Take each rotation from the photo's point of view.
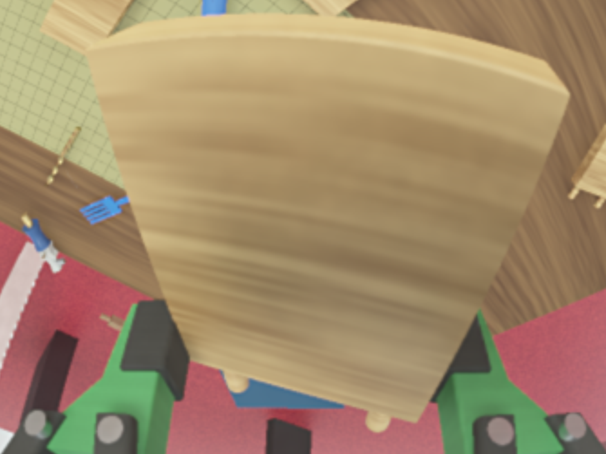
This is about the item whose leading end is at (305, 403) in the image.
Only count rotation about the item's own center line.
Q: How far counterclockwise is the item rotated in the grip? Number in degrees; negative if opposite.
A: -17.1
